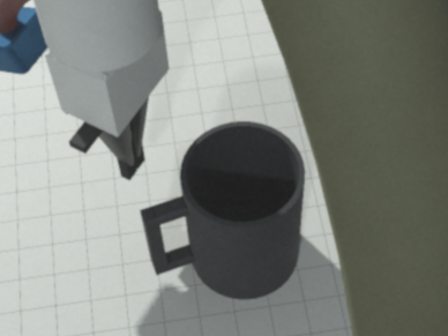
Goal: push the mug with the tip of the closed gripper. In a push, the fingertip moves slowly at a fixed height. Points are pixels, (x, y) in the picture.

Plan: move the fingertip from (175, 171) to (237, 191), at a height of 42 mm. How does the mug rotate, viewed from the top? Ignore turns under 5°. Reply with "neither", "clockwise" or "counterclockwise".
clockwise
